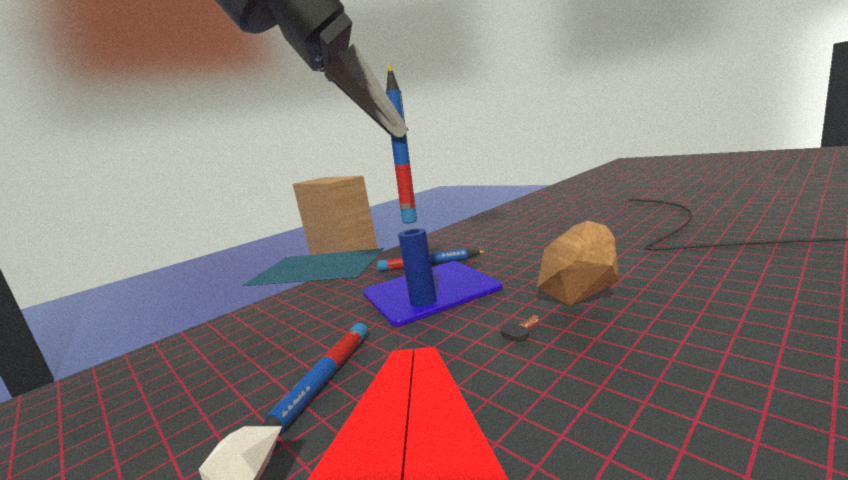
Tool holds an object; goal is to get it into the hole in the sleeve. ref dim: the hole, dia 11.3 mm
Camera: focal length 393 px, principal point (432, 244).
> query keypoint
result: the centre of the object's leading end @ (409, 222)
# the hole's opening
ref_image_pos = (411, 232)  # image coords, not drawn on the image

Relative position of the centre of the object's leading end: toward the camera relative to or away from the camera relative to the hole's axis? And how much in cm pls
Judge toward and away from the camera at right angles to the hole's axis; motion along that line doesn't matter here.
Hard to tell from this view: somewhere between 0.0 cm and 1.2 cm away. I'd look again from closer, or from another side.

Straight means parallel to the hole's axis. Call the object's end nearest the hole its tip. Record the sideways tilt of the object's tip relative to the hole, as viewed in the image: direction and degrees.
Left, 2°

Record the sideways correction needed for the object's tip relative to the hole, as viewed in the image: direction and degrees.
Right, 2°
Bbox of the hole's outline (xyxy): [403, 229, 419, 234]
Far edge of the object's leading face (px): (409, 221)
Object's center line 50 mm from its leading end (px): (400, 149)
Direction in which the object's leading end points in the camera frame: [0.11, 0.96, 0.24]
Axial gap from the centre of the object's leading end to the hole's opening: 0.6 cm
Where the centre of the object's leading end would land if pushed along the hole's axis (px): (411, 231)
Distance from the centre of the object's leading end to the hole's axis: 0.4 cm
